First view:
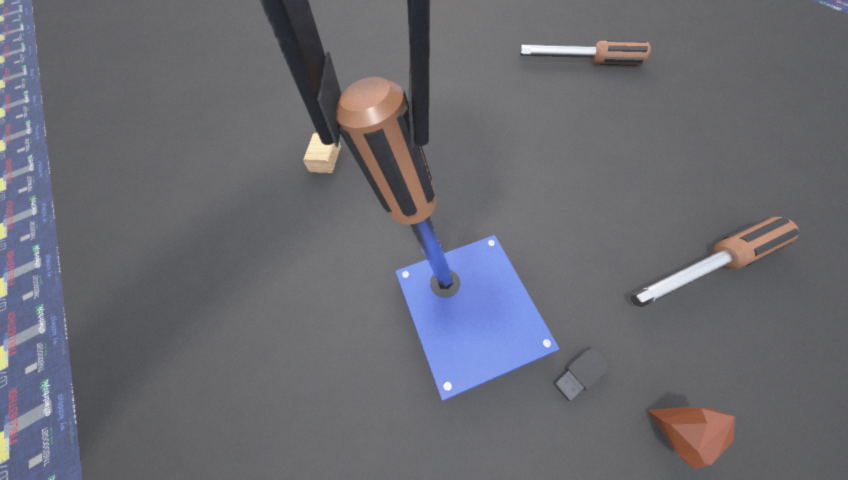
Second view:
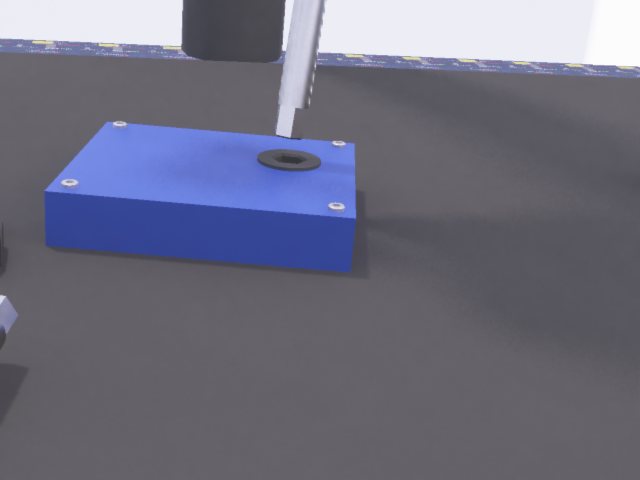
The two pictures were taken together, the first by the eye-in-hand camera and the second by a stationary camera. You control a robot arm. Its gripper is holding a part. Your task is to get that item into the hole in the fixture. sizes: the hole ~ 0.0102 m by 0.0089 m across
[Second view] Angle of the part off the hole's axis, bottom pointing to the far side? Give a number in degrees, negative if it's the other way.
-9

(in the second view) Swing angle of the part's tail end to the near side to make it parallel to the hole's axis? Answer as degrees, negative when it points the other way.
9

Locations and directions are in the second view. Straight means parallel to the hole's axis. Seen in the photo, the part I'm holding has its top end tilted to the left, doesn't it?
No

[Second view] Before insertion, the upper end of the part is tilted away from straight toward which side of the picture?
Right

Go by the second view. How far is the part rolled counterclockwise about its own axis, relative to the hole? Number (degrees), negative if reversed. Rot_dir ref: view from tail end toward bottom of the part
-20

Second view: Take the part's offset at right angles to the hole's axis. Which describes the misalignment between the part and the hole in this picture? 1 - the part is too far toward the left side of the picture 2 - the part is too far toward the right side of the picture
1

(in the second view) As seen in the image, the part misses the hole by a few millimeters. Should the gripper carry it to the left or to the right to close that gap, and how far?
To the right, 1 mm
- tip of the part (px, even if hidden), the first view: [445, 279]
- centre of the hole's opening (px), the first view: [445, 282]
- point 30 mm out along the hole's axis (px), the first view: [445, 263]
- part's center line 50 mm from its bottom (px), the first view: [428, 241]
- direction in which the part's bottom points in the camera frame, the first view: [0.20, 0.49, 0.85]
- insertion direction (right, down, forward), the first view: [0.03, 0.48, 0.88]
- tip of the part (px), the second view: [288, 137]
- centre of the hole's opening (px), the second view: [289, 158]
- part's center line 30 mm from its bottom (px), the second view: [303, 41]
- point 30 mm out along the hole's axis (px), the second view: [296, 64]
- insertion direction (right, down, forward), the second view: [-0.08, 0.93, 0.36]
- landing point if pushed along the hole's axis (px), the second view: [286, 157]
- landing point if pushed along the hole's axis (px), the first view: [445, 283]

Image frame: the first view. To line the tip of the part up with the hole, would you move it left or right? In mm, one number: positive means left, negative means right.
0
